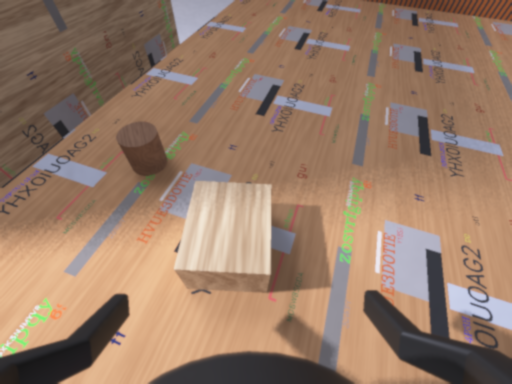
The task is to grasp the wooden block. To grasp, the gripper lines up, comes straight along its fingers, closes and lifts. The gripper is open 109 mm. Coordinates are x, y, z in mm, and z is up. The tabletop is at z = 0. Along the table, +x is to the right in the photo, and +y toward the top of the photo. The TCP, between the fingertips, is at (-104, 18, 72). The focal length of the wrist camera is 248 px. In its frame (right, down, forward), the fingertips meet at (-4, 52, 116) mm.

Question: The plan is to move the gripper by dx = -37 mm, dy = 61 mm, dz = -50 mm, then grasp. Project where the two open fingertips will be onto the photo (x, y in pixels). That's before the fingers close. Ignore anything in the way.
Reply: (129, 235) and (272, 234)

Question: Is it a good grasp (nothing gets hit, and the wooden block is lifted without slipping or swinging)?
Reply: Yes.

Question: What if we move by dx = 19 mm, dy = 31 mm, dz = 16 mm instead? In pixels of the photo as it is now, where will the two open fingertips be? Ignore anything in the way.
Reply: (176, 229) and (398, 228)

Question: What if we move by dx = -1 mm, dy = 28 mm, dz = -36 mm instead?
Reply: (162, 272) and (331, 270)
